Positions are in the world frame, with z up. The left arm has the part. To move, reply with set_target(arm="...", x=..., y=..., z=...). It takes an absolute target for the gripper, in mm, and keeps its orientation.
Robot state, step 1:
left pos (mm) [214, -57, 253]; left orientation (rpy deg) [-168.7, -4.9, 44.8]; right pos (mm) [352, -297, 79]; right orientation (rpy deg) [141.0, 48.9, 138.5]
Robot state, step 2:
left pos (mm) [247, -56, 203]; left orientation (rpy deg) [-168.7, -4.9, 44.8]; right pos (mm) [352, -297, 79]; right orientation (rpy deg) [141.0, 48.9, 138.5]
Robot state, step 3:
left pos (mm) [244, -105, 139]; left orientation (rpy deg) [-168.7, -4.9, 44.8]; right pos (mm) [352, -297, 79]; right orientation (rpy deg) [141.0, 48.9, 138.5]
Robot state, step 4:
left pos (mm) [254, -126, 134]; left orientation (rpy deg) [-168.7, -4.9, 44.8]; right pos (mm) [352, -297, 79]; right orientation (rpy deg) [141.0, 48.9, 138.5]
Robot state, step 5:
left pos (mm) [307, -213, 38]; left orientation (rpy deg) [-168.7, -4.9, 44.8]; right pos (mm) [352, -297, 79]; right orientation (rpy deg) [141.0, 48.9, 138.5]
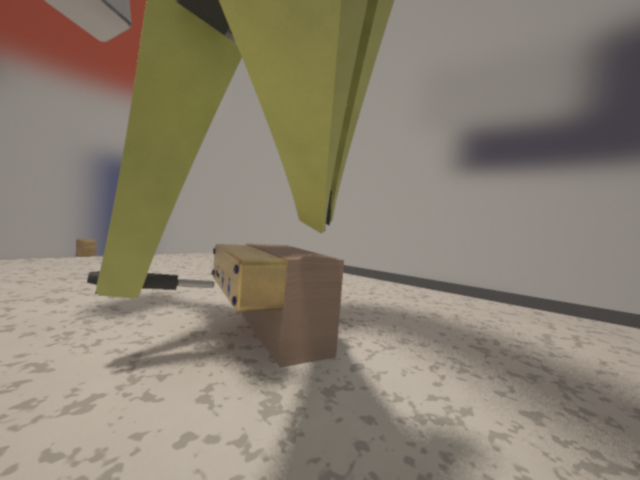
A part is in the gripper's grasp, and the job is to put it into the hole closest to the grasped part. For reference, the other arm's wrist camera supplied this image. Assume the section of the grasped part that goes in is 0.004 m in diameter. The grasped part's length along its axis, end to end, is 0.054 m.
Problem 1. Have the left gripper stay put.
set_target(arm="left", x=307, y=-213, z=38)
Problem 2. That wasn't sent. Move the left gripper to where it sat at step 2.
set_target(arm="left", x=247, y=-56, z=203)
